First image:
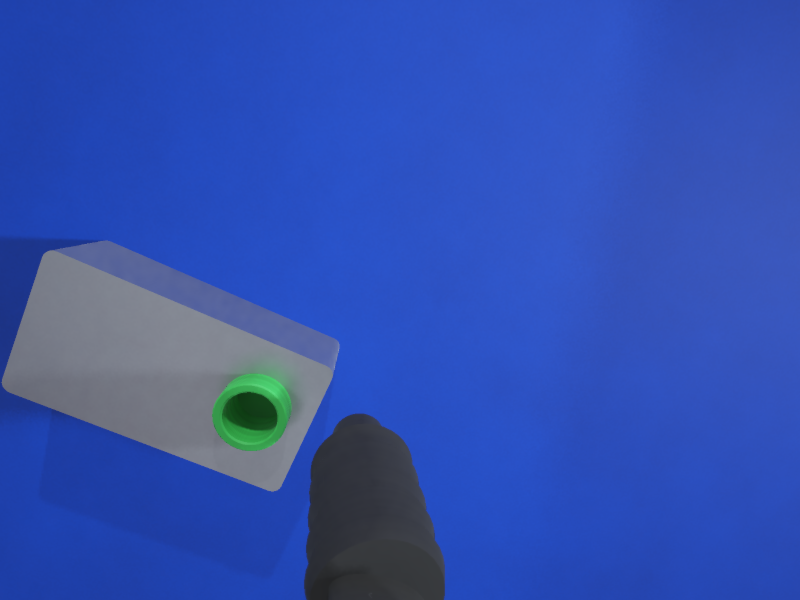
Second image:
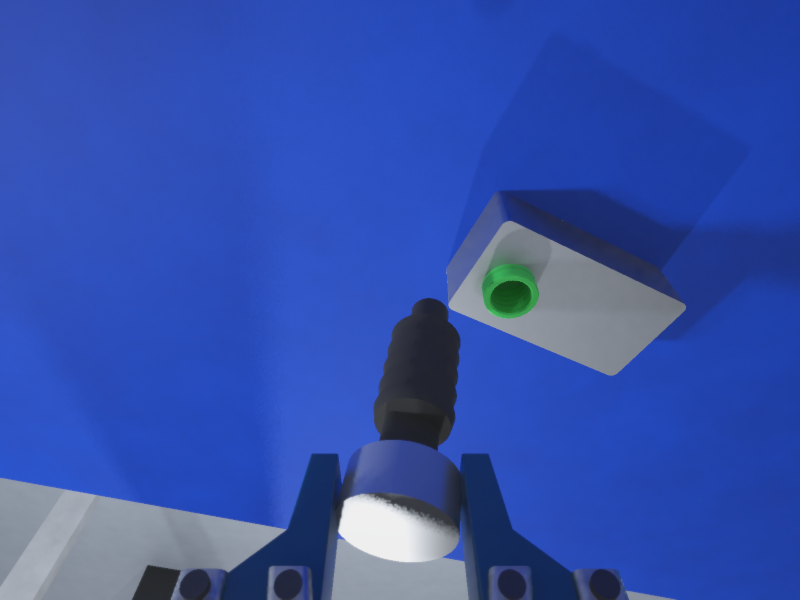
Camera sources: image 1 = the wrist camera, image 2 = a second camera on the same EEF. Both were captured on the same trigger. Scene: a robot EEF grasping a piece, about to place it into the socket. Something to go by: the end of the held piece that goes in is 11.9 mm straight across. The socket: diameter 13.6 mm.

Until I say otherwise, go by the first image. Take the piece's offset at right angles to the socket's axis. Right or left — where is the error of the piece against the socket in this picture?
Right
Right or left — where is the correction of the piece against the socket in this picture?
Left
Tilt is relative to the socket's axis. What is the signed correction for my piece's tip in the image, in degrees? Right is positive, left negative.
5.5°
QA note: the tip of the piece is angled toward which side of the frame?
Left
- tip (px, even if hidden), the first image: (358,436)
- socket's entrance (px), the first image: (249,418)
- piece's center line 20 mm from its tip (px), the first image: (364,487)
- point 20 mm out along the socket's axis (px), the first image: (224,463)
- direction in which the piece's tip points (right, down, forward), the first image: [-0.15, -0.22, 0.96]
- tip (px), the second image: (430,312)
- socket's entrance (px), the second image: (511,297)
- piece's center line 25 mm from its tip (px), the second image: (421,366)
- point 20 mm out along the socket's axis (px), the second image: (520,336)
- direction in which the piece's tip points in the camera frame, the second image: [0.15, -0.58, 0.80]
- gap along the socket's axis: 10 mm
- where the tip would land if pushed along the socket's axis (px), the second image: (430,295)
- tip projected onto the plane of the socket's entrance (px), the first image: (359,417)
